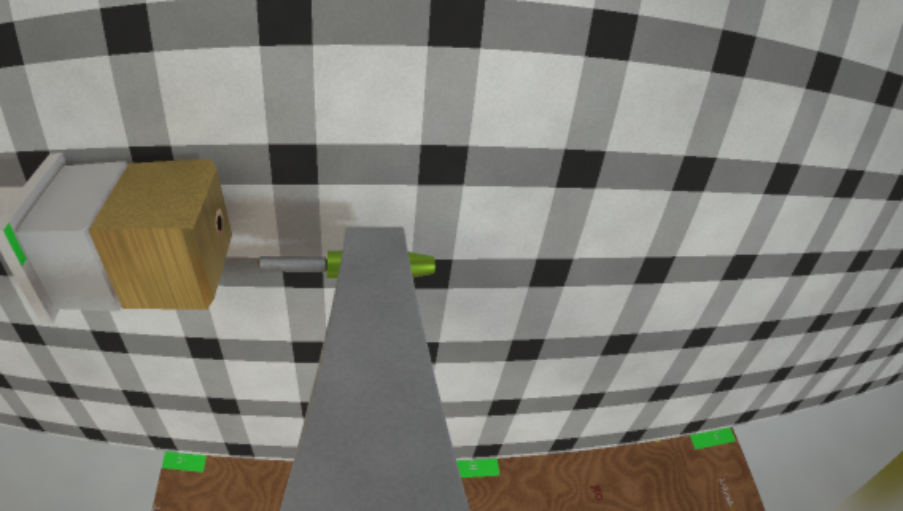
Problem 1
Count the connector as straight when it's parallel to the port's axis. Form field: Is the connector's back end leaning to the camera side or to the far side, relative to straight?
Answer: The back end leans 6° to the far side.
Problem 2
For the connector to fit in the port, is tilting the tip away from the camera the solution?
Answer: Yes
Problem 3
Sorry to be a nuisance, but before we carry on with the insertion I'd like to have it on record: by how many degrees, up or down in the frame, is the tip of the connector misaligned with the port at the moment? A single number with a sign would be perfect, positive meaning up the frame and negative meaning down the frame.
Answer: +2°
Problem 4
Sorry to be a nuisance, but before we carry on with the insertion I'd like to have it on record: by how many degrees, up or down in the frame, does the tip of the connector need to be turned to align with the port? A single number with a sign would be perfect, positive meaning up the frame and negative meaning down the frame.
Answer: -2°
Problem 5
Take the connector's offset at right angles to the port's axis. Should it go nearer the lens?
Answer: Yes
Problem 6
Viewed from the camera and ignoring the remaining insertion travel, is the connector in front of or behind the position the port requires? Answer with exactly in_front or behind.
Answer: behind
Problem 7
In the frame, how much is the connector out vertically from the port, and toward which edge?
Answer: 10.7 mm, toward the bottom edge
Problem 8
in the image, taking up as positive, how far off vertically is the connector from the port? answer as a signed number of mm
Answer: -10.7 mm
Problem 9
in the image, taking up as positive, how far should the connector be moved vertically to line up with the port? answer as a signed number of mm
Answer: +10.7 mm
